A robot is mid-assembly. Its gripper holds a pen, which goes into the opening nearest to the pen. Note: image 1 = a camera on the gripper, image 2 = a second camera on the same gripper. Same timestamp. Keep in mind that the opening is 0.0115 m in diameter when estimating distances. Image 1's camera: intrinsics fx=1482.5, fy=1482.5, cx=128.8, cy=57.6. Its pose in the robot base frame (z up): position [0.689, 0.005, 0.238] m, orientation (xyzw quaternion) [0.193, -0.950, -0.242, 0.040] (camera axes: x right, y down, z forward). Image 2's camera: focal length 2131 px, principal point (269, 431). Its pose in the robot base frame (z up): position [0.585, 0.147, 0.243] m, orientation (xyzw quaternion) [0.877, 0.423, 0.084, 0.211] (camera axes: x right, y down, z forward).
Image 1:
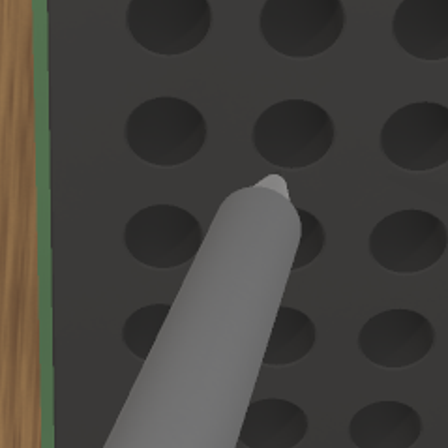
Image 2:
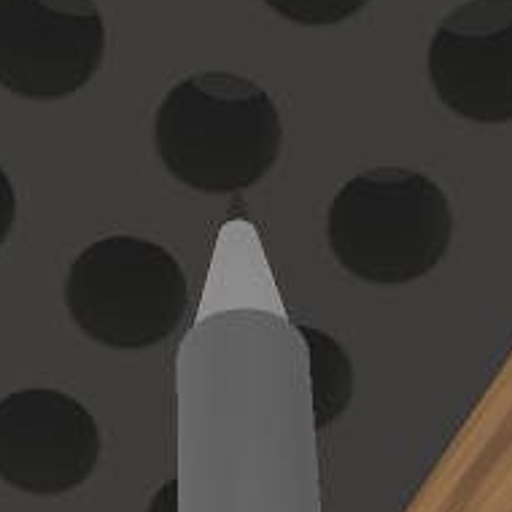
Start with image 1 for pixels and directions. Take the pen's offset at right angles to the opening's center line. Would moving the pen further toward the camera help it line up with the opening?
No

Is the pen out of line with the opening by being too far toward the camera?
Yes

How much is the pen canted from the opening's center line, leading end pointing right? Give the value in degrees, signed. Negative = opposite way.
9

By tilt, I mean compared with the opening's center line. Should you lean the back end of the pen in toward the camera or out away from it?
away

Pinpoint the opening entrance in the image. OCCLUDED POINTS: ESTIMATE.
(293, 135)

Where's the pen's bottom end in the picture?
(279, 173)

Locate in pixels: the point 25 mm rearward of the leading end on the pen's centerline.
(253, 238)

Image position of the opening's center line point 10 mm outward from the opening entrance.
(299, 173)

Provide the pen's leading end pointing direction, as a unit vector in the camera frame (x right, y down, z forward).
[0.22, -0.24, 0.95]

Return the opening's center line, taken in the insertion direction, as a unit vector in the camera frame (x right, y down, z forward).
[0.02, -0.48, 0.88]

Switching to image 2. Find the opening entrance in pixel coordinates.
(218, 134)

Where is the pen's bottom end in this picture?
(236, 196)

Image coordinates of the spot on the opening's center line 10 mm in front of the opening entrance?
(211, 170)

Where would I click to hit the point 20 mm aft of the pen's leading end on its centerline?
(242, 348)

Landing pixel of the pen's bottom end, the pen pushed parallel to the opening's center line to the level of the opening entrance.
(241, 155)

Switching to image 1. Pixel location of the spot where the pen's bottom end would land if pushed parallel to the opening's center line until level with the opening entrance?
(273, 131)

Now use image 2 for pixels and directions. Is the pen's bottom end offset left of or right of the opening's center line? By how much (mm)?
2 mm right

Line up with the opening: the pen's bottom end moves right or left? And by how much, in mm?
2 mm left
